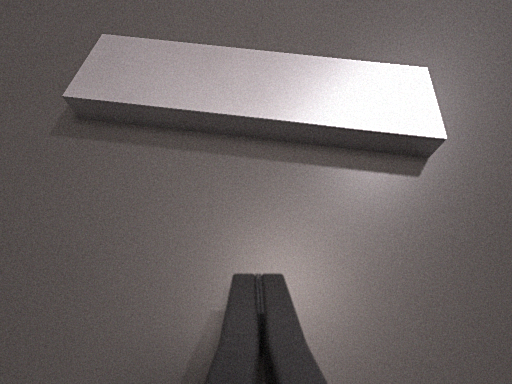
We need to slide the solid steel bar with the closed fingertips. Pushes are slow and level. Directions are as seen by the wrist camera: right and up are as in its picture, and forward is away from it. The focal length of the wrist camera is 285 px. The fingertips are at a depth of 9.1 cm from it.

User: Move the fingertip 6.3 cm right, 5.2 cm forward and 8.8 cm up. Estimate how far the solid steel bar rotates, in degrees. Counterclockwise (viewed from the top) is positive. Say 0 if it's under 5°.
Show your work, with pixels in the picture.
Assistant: The push goes from (257, 293) to (382, 82).
In the picture, it goes mostly up.
The center of mass is at (256, 92).
The push's line passes right of the center of mass.
Pushing up, right of the center of mass, turns it counterclockwise.
Answer: 26

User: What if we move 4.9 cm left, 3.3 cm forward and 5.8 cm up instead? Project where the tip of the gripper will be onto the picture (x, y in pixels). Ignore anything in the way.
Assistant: (145, 134)

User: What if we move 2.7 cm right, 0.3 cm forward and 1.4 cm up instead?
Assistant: (339, 246)

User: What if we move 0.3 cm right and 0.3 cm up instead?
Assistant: (267, 282)
